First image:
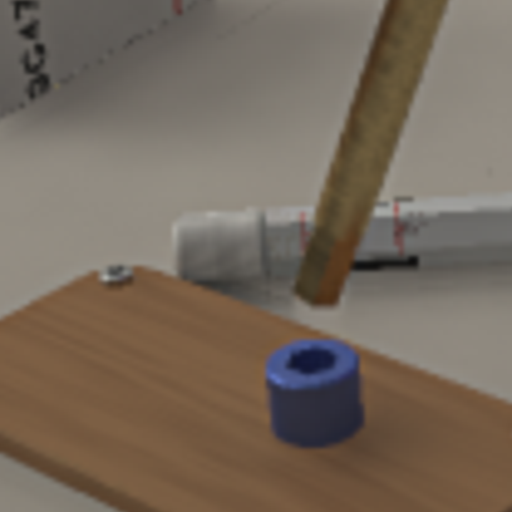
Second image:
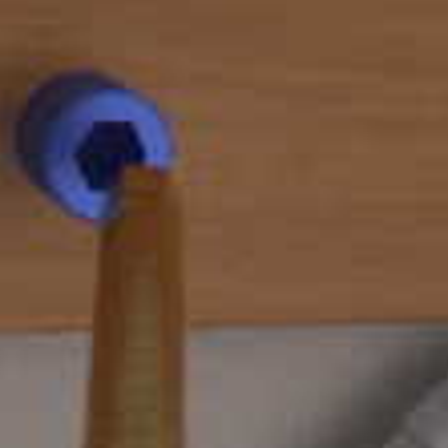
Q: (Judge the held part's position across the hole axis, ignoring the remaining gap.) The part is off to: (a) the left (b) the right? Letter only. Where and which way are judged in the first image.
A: b
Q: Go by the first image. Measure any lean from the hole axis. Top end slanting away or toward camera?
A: toward
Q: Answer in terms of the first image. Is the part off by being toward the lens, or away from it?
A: Away from the lens, 0.9 mm.
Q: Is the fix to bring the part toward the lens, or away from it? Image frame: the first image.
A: Toward the lens, 0.9 mm.
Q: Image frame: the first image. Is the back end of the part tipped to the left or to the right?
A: right
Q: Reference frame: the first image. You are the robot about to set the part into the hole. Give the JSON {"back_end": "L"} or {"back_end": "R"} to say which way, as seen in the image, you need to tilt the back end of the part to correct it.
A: {"back_end": "L"}
